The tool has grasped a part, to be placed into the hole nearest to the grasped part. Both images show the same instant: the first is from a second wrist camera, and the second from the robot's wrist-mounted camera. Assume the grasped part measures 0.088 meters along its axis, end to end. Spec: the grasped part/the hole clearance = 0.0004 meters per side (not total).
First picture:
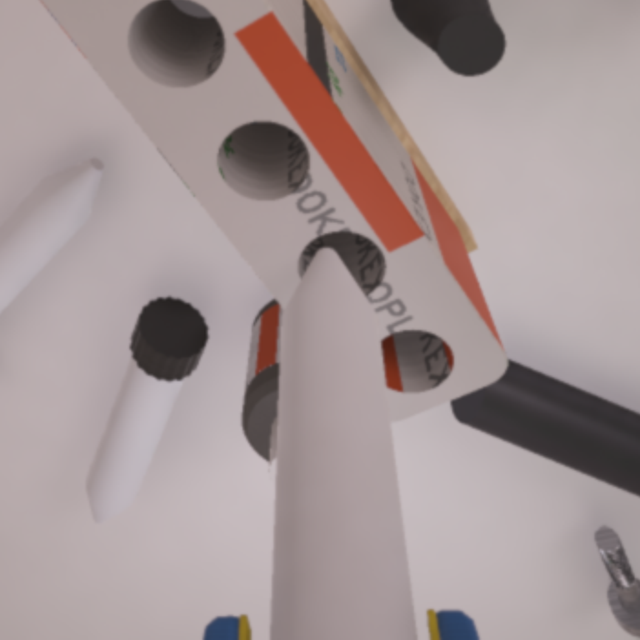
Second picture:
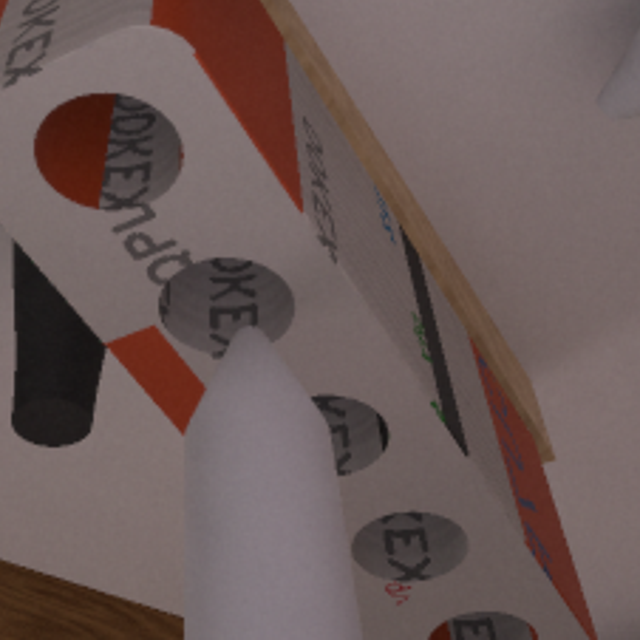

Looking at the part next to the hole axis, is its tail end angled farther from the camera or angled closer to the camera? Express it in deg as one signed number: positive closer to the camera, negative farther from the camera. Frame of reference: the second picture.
4

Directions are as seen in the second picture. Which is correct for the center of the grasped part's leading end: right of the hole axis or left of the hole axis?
Right

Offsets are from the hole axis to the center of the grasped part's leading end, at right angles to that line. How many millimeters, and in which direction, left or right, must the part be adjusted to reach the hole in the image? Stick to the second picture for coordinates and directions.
3.1 mm, left

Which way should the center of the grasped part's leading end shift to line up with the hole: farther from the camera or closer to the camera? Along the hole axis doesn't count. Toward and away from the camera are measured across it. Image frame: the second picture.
Closer

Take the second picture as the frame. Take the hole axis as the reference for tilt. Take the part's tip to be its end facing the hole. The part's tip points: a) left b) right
a

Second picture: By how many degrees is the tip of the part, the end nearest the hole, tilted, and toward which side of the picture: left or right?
2° to the left

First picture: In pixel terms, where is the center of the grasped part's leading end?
[326, 256]

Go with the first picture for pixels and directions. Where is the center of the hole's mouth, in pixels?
[341, 267]

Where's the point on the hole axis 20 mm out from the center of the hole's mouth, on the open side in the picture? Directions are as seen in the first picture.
[350, 344]

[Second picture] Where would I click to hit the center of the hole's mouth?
[226, 308]

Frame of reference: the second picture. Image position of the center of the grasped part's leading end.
[249, 338]

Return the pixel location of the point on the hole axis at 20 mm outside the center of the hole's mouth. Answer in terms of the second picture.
[228, 438]

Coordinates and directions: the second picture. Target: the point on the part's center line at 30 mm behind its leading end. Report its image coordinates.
[265, 544]

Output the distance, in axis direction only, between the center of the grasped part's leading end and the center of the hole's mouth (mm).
1.4 mm

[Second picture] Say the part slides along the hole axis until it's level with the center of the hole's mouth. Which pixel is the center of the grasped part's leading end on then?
[249, 330]

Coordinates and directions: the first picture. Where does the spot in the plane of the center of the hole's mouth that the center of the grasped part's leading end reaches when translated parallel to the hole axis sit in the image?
[326, 251]

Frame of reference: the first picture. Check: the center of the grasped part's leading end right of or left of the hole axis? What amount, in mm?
Left, 3.1 mm
